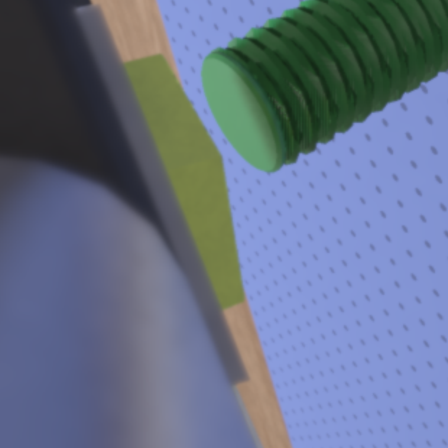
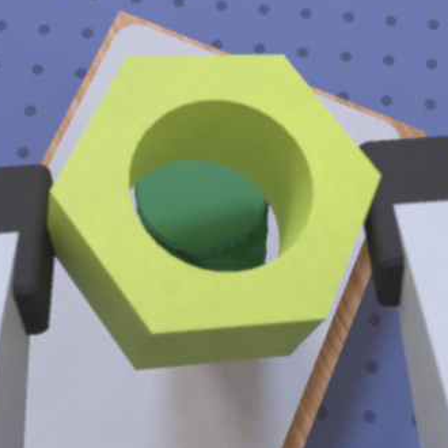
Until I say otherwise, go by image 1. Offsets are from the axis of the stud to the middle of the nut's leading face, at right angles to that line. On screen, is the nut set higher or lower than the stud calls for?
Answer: lower

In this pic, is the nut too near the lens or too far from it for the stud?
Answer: Too near

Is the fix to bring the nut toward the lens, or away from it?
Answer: Away from the lens, 7.5 mm.

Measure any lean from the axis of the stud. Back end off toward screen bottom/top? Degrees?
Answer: Toward screen top, 14°

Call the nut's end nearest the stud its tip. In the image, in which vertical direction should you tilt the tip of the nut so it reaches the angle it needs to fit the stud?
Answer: Up
